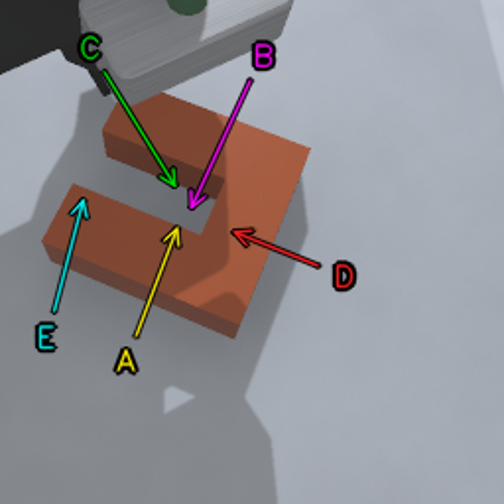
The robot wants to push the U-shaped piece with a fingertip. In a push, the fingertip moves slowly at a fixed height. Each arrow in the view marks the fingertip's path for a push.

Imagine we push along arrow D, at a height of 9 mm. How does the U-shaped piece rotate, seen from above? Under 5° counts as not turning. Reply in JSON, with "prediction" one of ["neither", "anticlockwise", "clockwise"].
{"prediction": "neither"}
